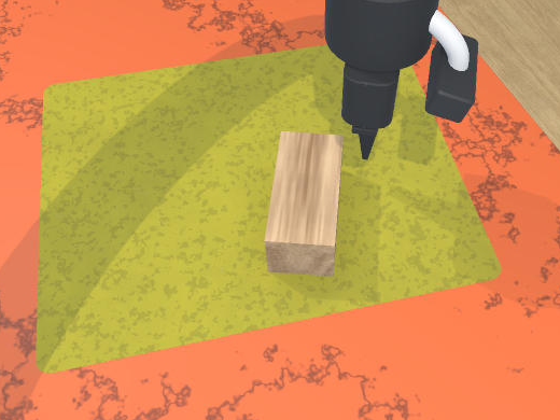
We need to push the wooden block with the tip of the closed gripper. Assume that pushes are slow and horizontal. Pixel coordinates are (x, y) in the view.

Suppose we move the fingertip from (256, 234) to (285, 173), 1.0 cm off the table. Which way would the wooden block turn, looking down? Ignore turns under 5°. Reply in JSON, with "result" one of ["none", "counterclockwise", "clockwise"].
{"result": "clockwise"}
